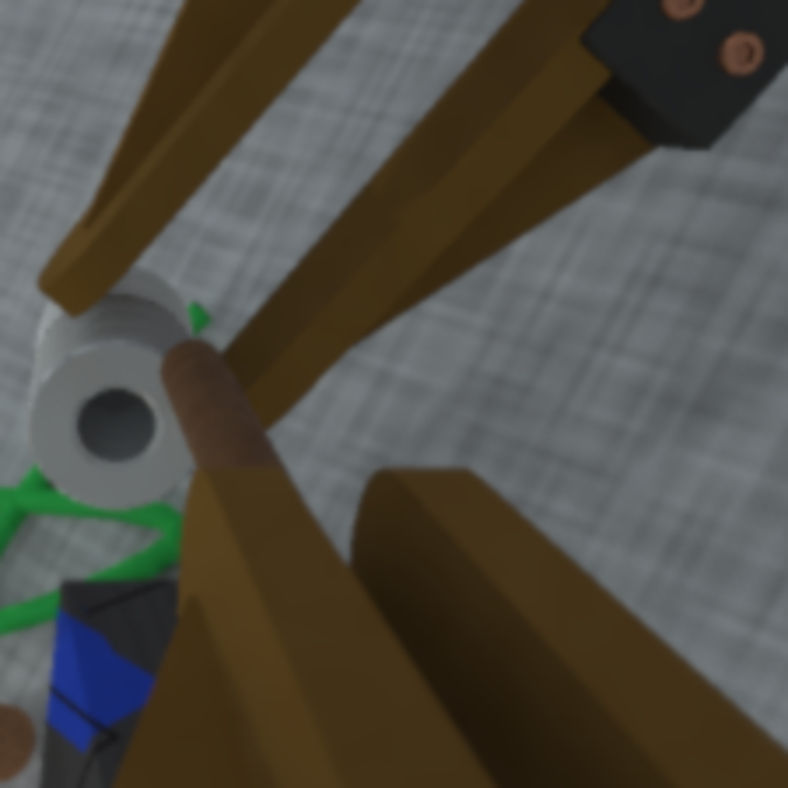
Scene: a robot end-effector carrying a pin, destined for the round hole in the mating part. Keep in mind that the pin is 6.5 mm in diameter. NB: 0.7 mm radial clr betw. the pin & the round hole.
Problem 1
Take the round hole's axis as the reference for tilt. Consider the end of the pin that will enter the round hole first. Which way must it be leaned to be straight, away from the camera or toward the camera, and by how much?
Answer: Toward the camera, 2°
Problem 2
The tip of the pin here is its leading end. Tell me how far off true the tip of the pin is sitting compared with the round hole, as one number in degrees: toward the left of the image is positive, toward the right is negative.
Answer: 5°
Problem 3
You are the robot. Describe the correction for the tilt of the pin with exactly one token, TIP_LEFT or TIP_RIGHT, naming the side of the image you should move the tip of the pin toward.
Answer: TIP_RIGHT
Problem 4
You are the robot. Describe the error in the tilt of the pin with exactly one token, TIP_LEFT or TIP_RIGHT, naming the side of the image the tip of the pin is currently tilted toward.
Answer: TIP_LEFT
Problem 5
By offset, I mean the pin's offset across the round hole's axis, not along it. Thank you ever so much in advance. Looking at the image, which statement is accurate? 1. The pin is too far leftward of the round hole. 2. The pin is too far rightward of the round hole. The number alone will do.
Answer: 2
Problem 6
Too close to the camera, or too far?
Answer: Too close.
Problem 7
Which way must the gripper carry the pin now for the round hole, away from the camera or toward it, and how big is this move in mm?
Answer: Away from the camera, 5.5 mm.
